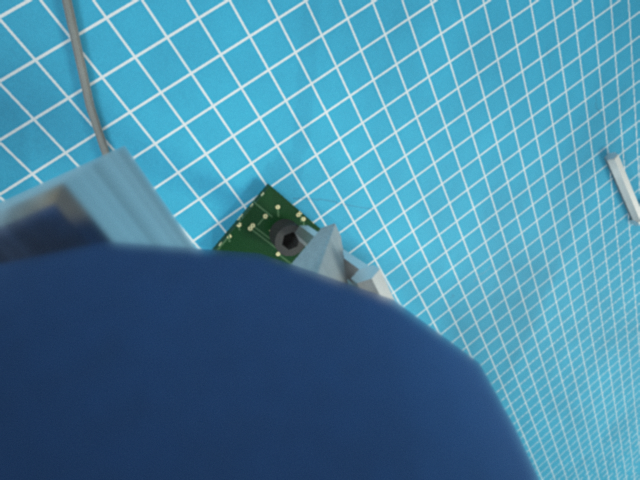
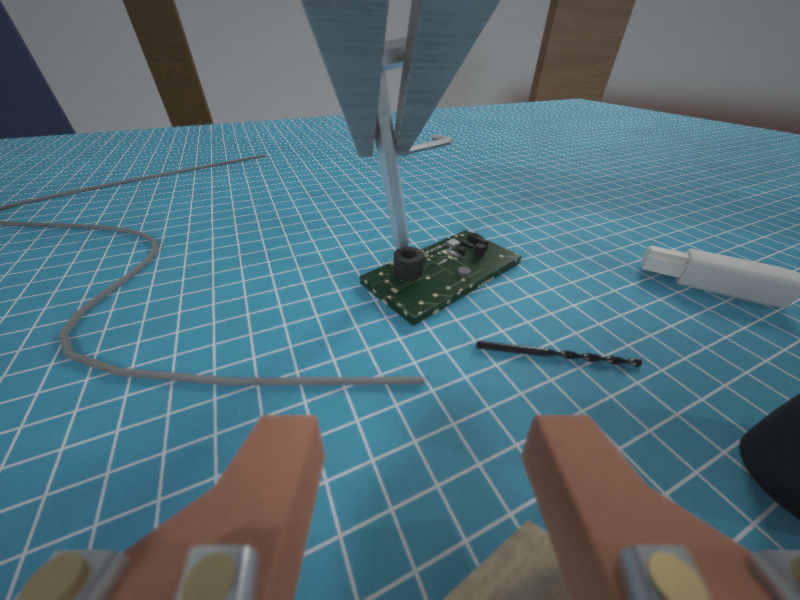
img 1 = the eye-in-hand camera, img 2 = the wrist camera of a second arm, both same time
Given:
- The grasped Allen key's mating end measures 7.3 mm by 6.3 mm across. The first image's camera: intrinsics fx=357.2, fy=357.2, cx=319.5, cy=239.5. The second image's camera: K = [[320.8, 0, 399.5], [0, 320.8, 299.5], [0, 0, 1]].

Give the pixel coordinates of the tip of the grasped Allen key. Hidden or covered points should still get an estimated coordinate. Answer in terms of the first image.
[303, 232]
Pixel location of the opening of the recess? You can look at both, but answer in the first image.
[290, 241]
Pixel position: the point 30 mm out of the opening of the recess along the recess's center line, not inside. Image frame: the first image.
[316, 269]
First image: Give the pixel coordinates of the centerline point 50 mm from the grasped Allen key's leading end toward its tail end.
[344, 265]
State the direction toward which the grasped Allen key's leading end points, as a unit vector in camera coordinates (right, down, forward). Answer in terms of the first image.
[-0.28, -0.20, 0.94]
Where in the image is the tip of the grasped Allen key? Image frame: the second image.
[402, 245]
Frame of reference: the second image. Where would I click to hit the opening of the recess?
[408, 254]
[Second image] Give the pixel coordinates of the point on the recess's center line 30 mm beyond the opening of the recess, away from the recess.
[410, 186]
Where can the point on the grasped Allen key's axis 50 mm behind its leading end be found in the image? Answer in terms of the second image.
[382, 124]
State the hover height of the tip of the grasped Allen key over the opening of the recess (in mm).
1.6 mm
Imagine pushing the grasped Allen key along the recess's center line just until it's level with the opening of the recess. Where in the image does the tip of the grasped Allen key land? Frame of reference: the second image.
[402, 248]
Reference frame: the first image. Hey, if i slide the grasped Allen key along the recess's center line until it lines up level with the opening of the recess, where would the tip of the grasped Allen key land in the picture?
[301, 231]
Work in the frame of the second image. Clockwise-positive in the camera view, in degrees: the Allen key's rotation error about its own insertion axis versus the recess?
21°
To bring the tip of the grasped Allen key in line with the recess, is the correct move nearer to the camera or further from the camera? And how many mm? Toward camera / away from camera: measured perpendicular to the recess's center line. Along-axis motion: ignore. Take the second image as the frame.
Nearer, 5.2 mm
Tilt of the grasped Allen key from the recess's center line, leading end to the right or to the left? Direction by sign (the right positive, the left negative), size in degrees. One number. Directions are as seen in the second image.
+8
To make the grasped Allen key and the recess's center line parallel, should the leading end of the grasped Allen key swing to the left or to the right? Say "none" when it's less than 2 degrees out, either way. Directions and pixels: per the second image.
Left
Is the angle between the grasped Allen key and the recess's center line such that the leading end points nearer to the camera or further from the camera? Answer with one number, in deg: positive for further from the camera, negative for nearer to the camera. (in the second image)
+4
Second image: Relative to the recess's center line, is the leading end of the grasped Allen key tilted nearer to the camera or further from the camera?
Further
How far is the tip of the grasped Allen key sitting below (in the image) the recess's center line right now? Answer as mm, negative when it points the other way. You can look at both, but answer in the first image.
-3.5
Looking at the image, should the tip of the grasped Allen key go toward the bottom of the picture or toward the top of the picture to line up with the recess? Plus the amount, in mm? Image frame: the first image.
Down, 3.5 mm
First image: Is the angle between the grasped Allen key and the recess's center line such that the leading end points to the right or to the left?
Right
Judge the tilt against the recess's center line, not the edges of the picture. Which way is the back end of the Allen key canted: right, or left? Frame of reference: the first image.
It's canted left.
